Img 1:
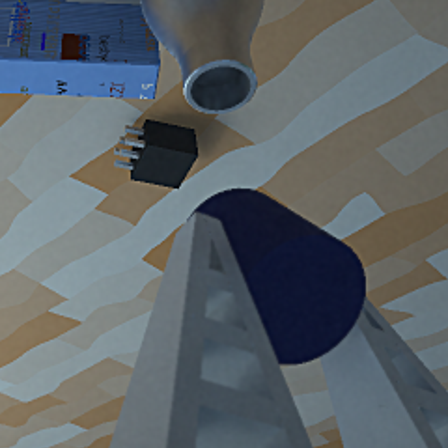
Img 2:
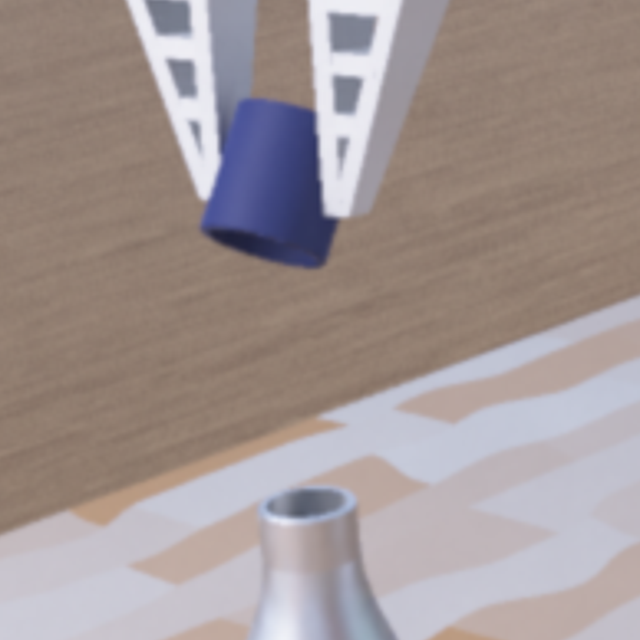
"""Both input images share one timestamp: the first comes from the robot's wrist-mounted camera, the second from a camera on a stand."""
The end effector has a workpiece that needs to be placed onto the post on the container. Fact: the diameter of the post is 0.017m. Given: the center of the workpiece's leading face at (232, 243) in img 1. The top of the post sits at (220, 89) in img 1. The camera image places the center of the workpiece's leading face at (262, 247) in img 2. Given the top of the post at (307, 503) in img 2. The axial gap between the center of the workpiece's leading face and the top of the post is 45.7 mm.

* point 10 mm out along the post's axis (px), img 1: (226, 118)
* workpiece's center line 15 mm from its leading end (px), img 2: (287, 164)
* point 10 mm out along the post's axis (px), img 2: (302, 448)
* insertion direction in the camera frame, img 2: [0.03, 0.95, 0.30]
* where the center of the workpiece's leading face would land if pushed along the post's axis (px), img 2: (285, 499)
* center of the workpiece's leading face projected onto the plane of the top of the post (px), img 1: (204, 83)

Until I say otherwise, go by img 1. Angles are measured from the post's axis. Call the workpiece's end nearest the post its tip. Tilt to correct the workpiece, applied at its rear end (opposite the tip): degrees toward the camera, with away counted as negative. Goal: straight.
-26.4°

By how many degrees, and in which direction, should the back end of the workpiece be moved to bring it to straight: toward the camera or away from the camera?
26.4°, away from the camera

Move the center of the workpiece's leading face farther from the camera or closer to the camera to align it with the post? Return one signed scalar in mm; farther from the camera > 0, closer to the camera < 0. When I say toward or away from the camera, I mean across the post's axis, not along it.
+2.8

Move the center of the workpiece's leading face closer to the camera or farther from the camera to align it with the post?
farther

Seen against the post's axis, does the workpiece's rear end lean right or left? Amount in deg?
23.2° right

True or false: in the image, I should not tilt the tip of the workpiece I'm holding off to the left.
True

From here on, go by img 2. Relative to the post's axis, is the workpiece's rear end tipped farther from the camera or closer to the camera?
farther

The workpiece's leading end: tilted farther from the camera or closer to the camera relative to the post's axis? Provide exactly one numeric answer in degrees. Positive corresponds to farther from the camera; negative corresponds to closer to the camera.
-28.1

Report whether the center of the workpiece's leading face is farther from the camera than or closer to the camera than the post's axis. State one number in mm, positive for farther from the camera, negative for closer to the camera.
+2.5

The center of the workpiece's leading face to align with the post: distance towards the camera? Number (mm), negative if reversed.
+2.5
